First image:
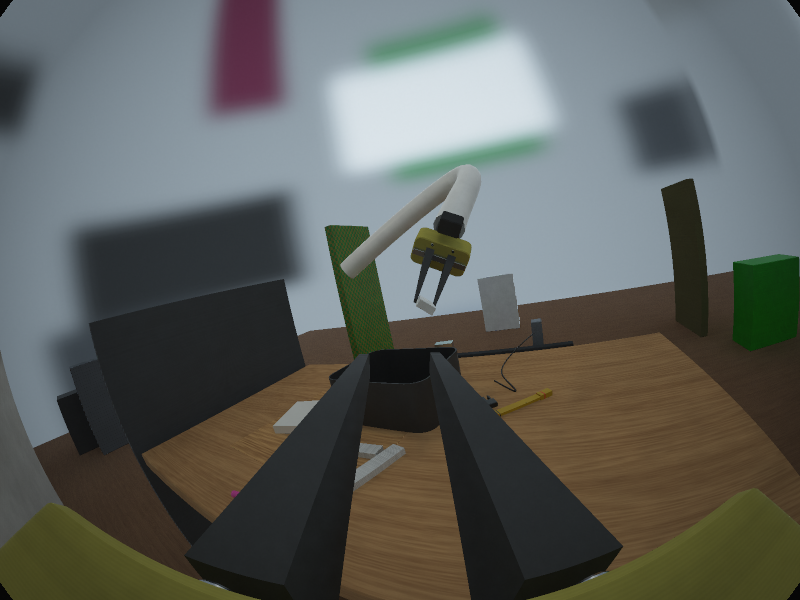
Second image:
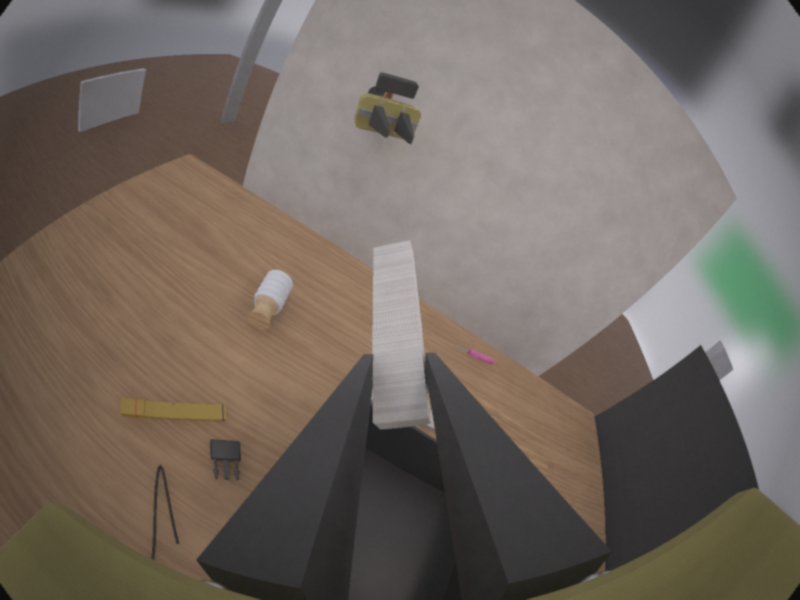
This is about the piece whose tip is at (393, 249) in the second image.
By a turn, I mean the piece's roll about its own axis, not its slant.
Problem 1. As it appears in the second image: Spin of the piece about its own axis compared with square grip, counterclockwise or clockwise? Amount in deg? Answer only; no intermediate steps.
Counterclockwise, 12°
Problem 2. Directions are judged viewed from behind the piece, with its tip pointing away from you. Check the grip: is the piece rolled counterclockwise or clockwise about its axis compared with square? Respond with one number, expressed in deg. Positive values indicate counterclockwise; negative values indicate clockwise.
+12
